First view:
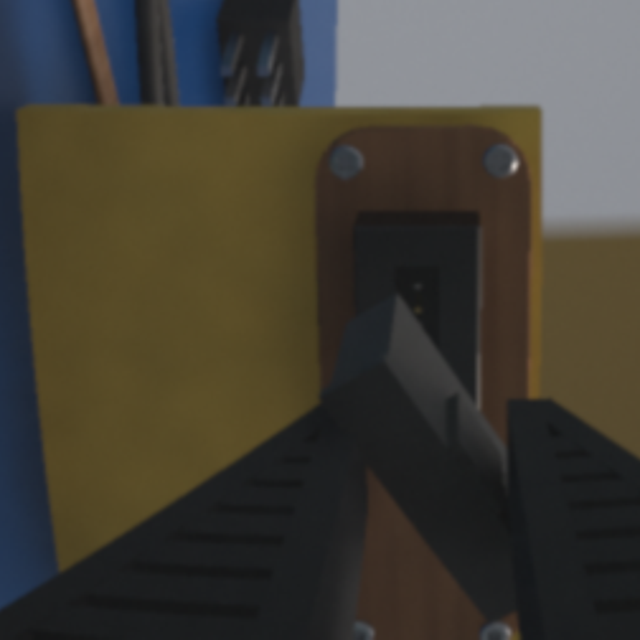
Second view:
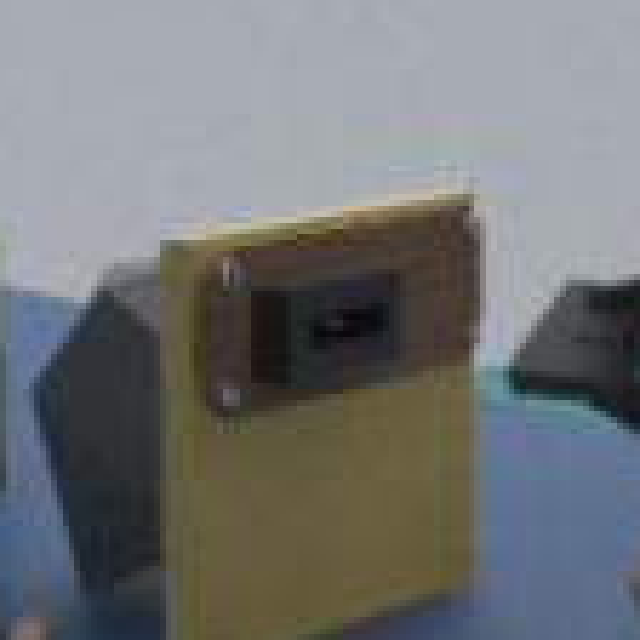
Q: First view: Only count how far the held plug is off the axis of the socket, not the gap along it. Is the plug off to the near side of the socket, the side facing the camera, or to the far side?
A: near
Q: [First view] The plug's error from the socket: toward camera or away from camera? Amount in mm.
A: Toward camera, 14.2 mm.
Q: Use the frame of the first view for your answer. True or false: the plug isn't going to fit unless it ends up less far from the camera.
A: False
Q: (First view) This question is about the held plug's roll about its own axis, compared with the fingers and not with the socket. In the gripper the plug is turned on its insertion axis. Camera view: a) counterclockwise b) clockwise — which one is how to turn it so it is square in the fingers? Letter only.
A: b
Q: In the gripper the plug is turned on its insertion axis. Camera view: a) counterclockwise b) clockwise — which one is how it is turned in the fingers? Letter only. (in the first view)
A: a
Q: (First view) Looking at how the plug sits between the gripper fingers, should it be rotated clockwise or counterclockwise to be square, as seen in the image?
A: Clockwise
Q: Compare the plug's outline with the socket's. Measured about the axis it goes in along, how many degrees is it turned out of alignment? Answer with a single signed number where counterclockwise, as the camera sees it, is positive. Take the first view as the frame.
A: +32 degrees
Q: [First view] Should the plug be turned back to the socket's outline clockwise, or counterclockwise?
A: clockwise
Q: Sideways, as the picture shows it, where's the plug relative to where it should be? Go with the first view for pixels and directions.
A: Too far right
